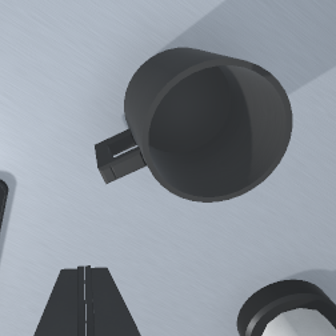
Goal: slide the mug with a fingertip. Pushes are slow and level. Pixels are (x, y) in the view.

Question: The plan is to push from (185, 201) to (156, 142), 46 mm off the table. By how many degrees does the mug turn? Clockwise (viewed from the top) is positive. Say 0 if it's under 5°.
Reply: 17
